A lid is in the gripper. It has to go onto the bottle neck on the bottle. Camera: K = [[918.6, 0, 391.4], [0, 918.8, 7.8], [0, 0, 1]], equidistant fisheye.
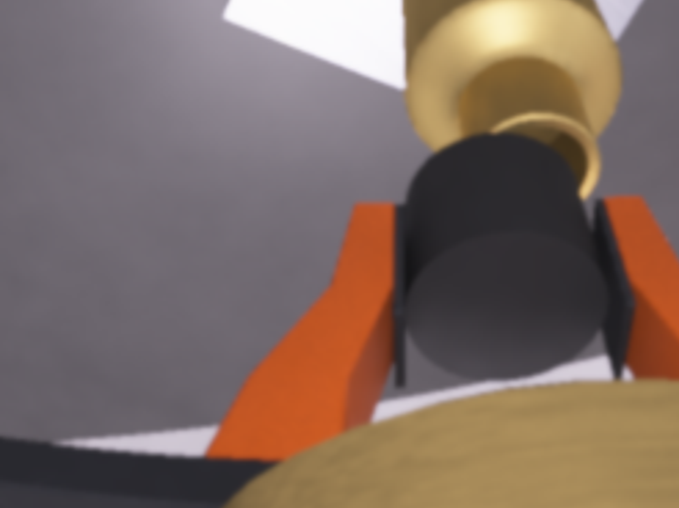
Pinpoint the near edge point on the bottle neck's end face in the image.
(524, 117)

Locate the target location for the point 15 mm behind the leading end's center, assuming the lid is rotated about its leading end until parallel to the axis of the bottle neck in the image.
(504, 279)

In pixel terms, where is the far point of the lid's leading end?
(506, 271)

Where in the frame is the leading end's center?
(492, 205)

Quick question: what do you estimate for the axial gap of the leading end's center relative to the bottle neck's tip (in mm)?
6.0

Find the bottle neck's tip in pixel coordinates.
(534, 172)

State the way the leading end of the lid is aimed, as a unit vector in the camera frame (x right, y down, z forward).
[0.01, -0.39, 0.92]

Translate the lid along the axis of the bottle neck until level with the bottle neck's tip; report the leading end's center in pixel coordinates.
(488, 179)
